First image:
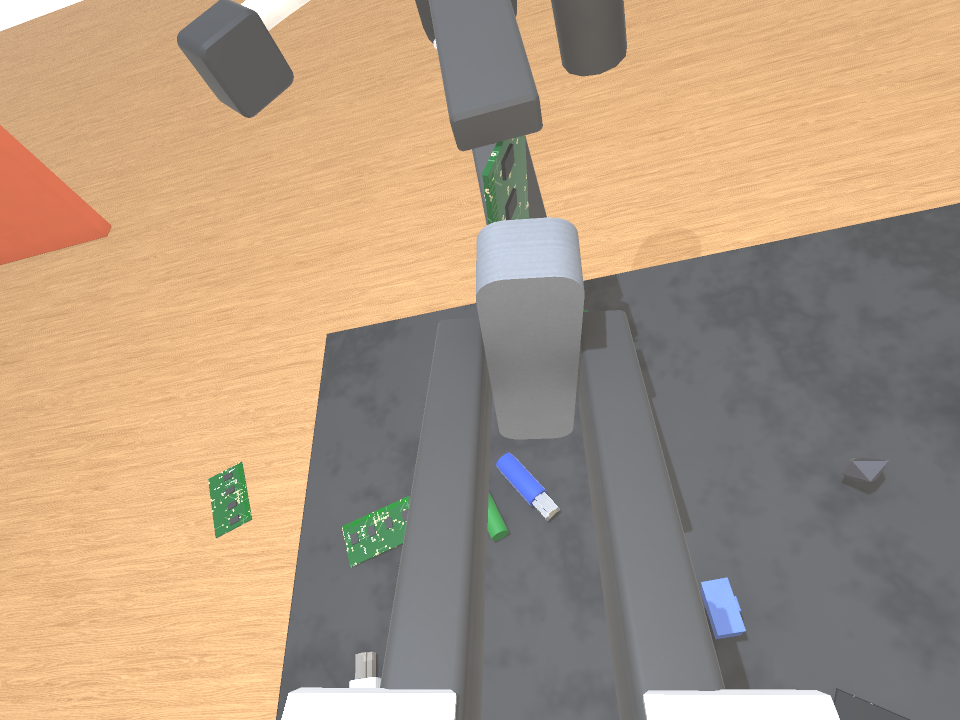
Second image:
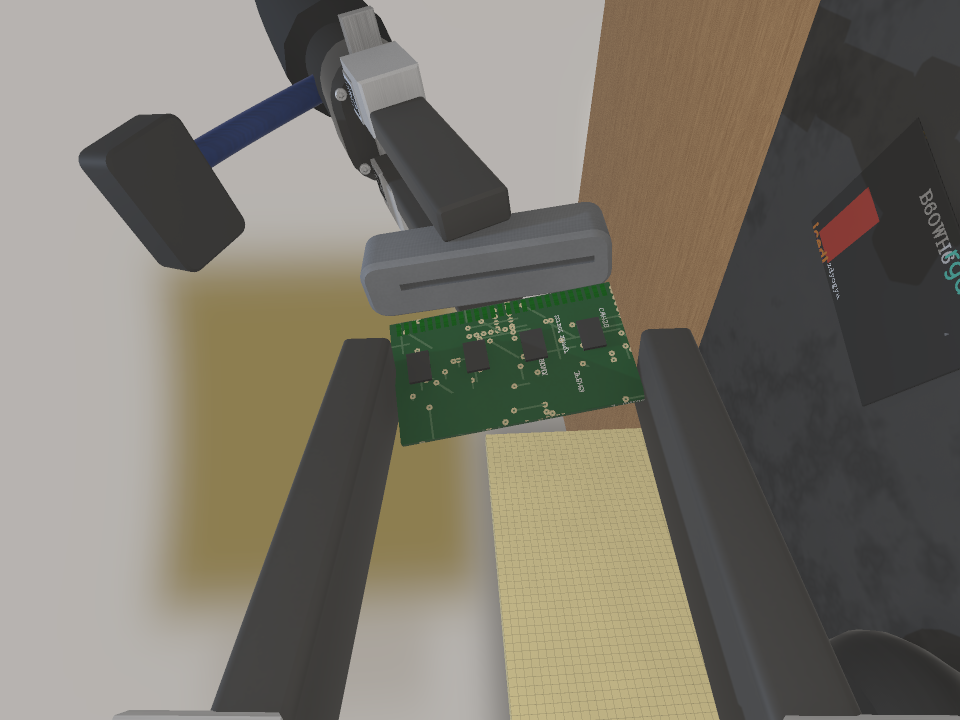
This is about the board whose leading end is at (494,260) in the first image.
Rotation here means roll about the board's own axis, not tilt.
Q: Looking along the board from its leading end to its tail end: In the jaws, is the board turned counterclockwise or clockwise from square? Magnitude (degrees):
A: clockwise, 2.8 deg

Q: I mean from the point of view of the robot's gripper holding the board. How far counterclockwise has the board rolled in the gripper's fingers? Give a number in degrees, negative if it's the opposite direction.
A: 2.8

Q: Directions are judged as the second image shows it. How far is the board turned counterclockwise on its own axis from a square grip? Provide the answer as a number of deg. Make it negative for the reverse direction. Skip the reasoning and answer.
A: 2.8
